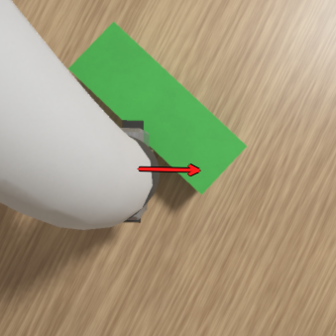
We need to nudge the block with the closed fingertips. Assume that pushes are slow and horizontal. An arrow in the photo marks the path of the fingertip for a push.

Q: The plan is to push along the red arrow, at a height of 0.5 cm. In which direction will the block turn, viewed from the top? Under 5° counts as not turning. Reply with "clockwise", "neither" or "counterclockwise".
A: counterclockwise
